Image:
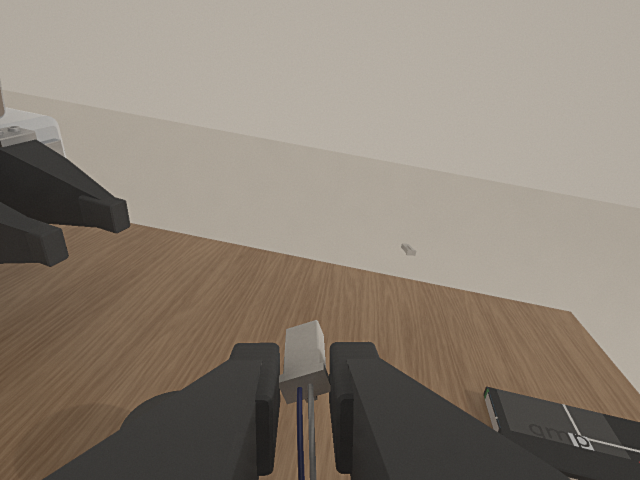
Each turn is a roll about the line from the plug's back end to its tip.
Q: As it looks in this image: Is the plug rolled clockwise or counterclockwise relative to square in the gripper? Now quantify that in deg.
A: counterclockwise, 19.3°
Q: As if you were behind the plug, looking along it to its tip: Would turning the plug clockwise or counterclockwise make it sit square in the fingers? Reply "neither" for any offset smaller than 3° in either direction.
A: clockwise
